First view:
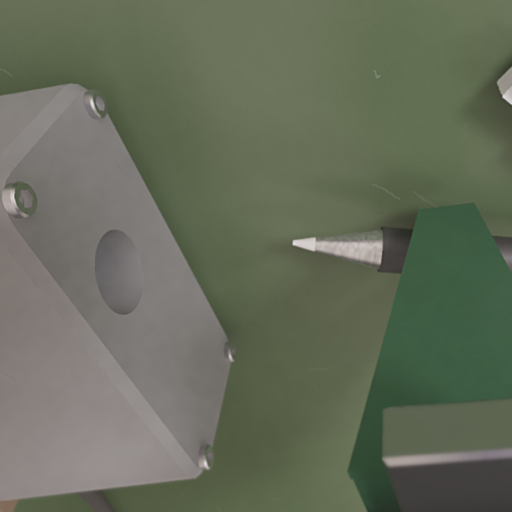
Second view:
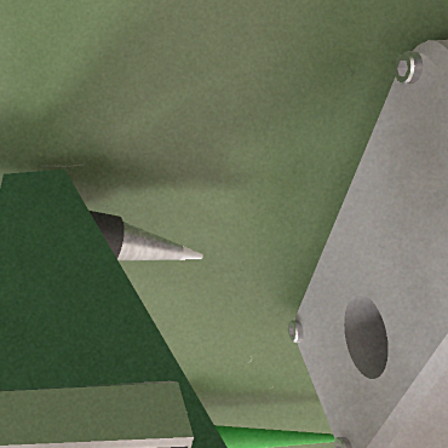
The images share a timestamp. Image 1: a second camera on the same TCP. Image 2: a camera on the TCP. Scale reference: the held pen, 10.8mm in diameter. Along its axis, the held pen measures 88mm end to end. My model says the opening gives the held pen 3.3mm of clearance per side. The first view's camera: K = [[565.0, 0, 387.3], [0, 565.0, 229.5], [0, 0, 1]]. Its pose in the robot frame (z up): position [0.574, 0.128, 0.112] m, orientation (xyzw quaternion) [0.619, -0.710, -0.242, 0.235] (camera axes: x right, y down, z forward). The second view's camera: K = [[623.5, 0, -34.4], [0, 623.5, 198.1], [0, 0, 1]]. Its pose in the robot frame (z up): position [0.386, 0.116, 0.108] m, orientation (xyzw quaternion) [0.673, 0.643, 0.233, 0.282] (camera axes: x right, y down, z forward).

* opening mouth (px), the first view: [120, 271]
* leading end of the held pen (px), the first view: [293, 242]
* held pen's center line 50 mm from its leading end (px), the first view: [502, 258]
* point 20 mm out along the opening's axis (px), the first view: [215, 257]
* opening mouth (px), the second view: [364, 336]
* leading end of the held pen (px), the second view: [201, 256]
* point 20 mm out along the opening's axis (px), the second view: [265, 337]
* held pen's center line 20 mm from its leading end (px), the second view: [115, 240]
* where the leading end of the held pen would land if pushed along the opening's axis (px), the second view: [353, 251]
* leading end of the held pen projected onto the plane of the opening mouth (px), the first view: [161, 262]
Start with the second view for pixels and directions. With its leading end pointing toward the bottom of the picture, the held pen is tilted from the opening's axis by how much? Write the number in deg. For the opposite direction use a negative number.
11
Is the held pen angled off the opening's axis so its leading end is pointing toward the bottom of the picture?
yes
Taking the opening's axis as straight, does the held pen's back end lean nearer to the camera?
yes
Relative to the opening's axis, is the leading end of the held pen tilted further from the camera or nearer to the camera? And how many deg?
further, 14°
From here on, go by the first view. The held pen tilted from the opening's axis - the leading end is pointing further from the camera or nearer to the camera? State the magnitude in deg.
nearer, 11°
